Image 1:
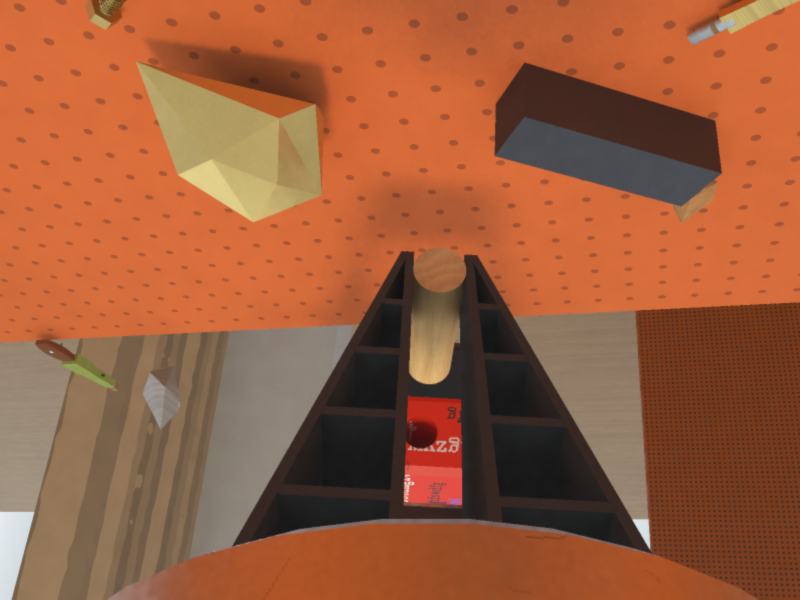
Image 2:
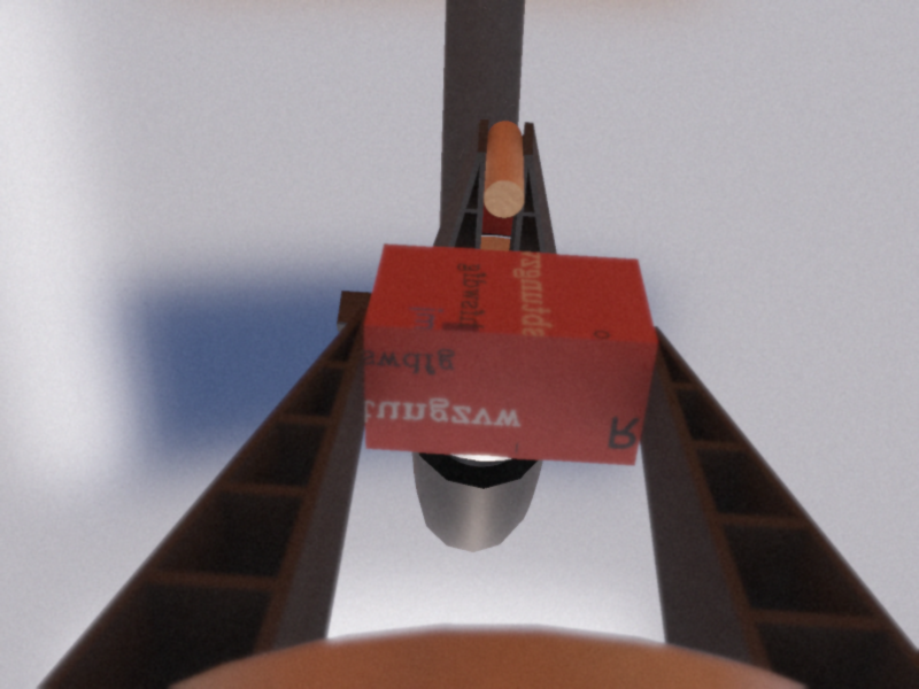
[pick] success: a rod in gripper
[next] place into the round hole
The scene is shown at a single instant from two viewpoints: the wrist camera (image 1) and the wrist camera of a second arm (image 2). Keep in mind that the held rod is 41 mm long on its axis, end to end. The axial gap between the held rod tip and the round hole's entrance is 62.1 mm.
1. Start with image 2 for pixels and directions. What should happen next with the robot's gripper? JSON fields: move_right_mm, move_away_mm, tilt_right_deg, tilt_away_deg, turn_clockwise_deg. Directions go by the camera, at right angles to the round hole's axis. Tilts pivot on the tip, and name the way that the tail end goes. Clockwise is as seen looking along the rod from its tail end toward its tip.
{"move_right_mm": 0.1, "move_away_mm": -7.1, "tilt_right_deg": 0, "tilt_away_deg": 0, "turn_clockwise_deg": 0}
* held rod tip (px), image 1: (428, 364)
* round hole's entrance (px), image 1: (420, 432)
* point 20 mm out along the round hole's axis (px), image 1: (423, 406)
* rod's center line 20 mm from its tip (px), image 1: (433, 323)
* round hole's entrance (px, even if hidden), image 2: (503, 303)
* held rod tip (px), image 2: (504, 199)
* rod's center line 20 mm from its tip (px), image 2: (504, 167)
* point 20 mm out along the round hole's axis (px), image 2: (503, 253)
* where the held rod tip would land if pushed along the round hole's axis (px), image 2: (501, 334)
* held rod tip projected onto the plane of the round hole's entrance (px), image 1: (418, 454)
